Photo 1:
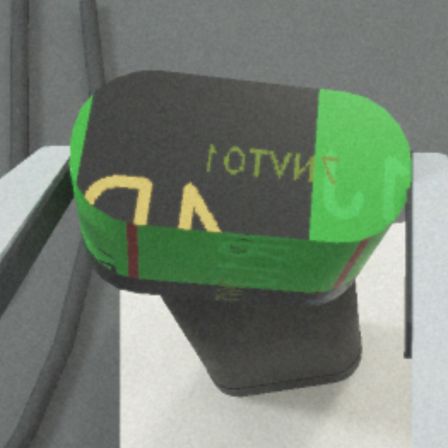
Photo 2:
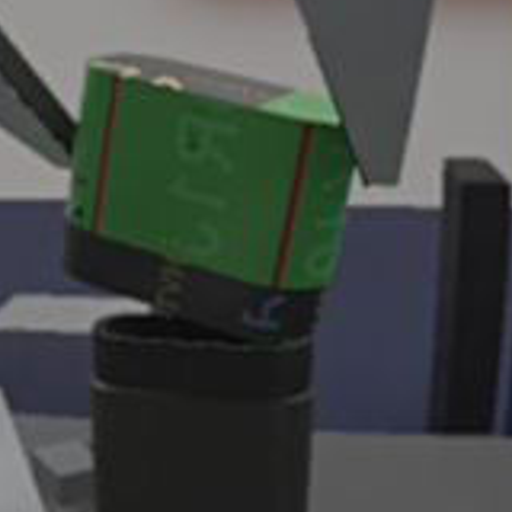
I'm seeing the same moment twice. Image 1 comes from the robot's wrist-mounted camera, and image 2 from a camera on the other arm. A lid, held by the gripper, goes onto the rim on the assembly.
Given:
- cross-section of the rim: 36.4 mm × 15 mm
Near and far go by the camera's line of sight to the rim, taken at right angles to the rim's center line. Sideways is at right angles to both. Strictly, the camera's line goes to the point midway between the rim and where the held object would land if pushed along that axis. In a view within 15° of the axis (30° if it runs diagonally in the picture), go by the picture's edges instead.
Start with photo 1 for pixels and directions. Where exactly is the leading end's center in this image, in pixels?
(227, 233)
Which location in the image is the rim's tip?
(231, 192)
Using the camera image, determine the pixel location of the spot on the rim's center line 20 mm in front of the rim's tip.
(213, 138)
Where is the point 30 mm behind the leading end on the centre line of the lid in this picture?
(245, 159)
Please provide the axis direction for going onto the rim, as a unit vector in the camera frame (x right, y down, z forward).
[-0.01, 0.53, 0.85]
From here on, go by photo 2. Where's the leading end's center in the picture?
(187, 290)
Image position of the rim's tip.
(201, 329)
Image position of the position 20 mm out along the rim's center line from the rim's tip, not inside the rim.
(201, 207)
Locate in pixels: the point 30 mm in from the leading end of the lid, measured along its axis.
(221, 94)
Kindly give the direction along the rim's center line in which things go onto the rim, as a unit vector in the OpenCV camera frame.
[0.04, 0.97, 0.24]
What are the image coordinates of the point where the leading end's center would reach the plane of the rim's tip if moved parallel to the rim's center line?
(187, 350)
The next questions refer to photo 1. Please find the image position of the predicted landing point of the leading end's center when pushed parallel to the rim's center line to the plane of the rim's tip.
(236, 255)
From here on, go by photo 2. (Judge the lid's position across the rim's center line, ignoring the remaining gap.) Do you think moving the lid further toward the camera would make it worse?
Yes
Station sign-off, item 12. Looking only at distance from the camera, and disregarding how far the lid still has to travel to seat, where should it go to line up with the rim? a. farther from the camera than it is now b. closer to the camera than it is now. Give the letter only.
a
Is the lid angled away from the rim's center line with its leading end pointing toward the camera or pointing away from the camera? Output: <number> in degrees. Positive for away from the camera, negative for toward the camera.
7
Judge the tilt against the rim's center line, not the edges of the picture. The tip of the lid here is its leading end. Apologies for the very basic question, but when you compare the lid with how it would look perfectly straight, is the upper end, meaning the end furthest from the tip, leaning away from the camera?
No
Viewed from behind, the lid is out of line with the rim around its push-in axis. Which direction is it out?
Clockwise
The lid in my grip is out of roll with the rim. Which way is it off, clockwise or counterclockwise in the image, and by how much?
Clockwise, by 10°.
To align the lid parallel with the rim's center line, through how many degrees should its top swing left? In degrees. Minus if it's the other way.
10
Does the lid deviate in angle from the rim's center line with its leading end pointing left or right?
Left
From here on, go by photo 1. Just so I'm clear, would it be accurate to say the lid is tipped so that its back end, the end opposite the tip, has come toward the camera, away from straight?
Yes
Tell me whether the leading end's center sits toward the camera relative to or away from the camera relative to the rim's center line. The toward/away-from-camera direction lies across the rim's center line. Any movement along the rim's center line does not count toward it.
Toward
